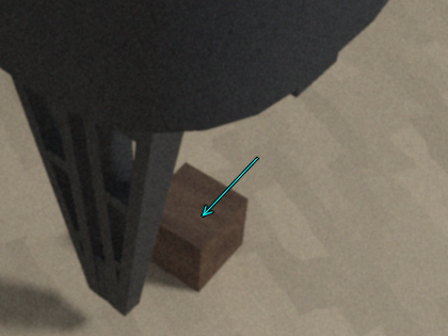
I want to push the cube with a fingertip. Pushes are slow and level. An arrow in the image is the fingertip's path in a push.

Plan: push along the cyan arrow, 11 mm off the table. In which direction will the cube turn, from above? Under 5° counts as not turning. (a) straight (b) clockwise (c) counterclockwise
a
